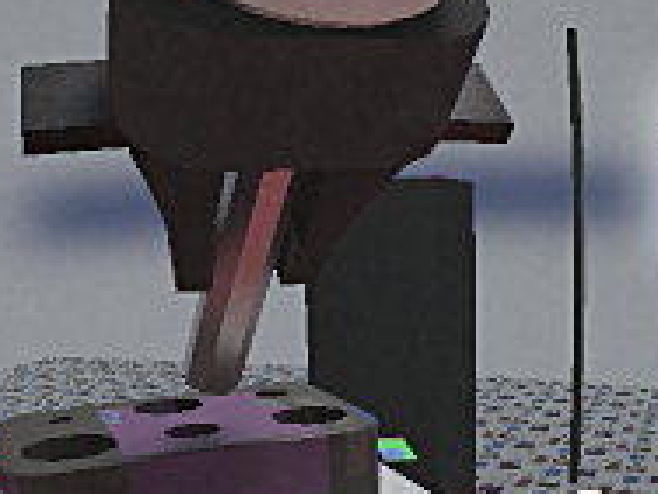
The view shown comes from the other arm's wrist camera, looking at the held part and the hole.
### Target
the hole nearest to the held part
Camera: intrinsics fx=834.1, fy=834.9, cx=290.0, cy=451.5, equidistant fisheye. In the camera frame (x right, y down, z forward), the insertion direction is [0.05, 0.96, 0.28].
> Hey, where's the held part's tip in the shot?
(211, 374)
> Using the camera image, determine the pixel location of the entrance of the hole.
(192, 430)
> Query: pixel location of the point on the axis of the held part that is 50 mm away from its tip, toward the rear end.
(253, 218)
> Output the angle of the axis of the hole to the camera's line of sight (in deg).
76 degrees
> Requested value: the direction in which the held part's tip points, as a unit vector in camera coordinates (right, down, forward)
[-0.25, 0.63, 0.74]
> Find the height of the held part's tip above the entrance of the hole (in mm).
15 mm
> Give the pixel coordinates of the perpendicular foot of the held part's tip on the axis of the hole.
(188, 376)
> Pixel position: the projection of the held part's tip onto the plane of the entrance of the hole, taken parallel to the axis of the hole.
(215, 429)
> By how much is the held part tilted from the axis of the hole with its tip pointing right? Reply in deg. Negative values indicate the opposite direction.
-13
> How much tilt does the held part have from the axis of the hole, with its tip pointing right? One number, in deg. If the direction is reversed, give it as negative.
-13
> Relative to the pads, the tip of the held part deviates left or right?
left
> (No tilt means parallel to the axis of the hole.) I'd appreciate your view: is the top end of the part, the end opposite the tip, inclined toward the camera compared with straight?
Yes
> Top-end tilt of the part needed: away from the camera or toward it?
The top end needs tilting 36° away from the camera.
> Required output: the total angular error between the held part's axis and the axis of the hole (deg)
38 degrees
